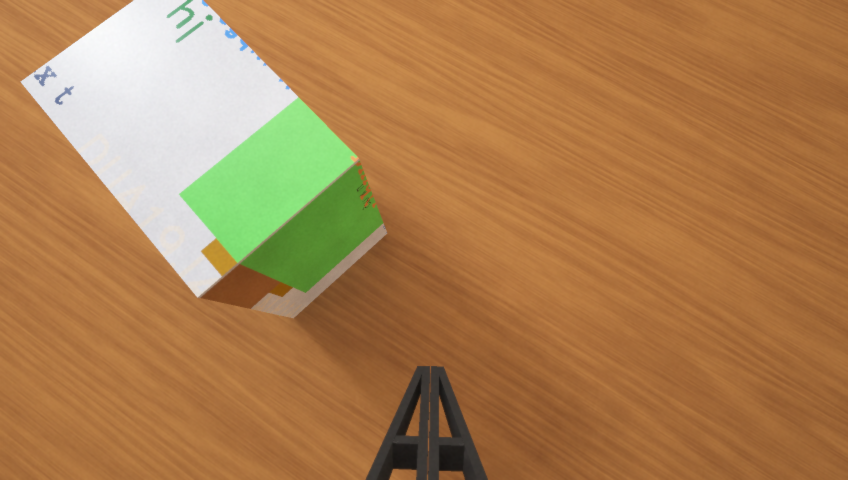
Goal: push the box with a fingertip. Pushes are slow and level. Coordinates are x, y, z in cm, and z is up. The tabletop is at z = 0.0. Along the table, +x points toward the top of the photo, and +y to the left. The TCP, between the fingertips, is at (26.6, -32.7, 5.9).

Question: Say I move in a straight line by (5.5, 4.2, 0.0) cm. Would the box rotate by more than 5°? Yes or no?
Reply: Yes
